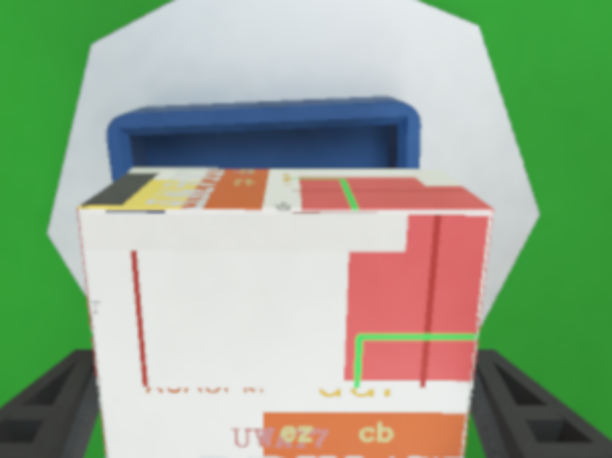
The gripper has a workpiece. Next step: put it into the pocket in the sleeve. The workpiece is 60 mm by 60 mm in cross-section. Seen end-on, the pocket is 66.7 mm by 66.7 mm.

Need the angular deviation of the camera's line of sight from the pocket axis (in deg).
18°

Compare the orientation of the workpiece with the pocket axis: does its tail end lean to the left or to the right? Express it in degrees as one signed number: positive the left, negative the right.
0

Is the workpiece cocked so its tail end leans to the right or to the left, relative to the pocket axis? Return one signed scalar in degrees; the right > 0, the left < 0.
0

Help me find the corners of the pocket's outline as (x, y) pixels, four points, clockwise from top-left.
(127,136), (399,124), (393,369), (158,376)

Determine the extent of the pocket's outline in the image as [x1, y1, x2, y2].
[127, 124, 399, 376]

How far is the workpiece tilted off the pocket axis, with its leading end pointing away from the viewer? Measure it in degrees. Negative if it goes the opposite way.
1

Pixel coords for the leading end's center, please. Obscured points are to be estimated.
(285,310)

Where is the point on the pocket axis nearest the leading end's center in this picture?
(264,309)

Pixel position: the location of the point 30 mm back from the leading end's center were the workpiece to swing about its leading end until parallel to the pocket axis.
(284,377)

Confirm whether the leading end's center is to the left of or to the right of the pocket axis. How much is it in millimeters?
right, 5 mm

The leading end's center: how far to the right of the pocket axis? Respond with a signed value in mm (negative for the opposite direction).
5

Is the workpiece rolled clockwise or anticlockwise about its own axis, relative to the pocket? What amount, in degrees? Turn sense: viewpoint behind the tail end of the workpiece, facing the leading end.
clockwise, 3°

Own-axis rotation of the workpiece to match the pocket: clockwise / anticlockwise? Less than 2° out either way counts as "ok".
anticlockwise

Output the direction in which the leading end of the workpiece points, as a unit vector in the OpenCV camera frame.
[0.01, -0.36, 0.93]

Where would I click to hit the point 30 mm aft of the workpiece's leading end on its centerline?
(284,376)

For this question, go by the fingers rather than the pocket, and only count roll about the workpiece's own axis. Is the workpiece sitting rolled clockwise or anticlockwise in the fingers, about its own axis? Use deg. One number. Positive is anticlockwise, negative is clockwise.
0

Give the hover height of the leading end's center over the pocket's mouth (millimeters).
34 mm
